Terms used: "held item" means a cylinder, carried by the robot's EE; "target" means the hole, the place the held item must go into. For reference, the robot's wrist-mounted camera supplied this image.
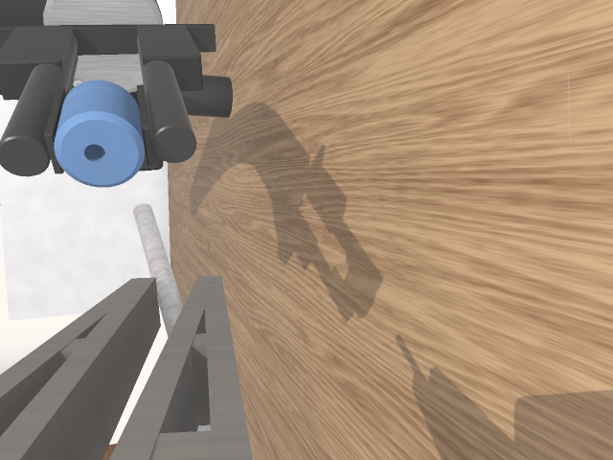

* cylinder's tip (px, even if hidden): [142, 209]
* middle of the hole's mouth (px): [94, 153]
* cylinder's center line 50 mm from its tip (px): [205, 421]
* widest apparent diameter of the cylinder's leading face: 15 px
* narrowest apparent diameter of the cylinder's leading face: 10 px
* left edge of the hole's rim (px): [84, 152]
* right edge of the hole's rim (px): [105, 153]
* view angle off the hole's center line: 25°
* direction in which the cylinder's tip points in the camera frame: [-0.41, -0.70, 0.59]
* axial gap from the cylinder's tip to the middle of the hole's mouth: 28 mm
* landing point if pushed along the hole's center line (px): [137, 154]
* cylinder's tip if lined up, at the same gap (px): [90, 209]
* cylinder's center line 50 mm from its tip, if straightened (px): [158, 396]
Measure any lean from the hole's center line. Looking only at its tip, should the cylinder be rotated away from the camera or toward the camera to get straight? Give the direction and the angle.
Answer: Away from the camera, 11°
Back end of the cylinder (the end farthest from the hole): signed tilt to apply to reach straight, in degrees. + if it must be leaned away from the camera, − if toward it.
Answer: -11°
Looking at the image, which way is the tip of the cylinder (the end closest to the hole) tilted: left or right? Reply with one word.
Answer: left
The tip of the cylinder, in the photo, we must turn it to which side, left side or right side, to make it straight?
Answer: right
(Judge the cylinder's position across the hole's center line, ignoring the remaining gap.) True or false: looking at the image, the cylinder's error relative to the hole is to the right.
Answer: True
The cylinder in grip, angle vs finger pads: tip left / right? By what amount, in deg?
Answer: left, 20°
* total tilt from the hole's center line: 14°
